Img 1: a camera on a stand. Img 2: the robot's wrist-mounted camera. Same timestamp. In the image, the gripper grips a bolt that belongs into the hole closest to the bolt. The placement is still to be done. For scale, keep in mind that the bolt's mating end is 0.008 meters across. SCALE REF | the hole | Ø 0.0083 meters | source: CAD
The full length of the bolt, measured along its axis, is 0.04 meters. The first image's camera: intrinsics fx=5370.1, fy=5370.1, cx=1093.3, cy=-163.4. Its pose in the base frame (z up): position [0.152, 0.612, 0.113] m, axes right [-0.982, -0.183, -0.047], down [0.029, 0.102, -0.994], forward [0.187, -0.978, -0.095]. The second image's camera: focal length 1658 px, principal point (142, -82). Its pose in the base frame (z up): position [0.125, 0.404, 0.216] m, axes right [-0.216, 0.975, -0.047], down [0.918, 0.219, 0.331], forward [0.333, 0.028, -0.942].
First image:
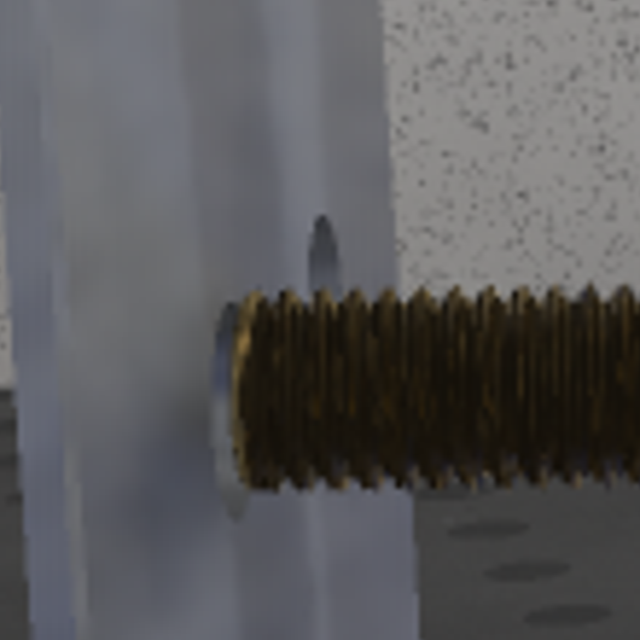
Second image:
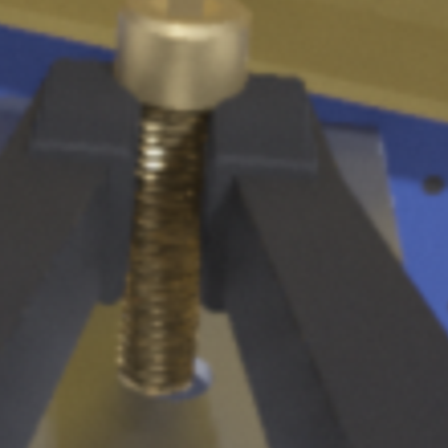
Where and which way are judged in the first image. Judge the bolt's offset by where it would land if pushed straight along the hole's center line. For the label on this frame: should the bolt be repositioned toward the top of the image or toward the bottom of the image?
Bottom
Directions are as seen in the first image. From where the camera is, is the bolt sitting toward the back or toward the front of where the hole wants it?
back
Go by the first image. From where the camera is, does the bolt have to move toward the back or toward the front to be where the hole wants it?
front
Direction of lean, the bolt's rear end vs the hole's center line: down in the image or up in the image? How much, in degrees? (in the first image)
Down, 1.4°
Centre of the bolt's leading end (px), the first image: (247, 391)
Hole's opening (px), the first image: (233, 411)
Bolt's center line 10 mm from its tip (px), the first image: (509, 387)
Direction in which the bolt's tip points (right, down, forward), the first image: [-1.00, 0.02, 0.03]
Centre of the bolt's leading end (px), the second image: (155, 374)
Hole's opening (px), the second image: (172, 375)
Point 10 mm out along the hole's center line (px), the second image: (179, 289)
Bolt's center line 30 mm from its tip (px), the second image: (177, 101)
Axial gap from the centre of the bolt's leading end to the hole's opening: 0 mm
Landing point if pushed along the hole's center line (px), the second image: (155, 376)
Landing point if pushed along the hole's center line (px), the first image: (241, 391)
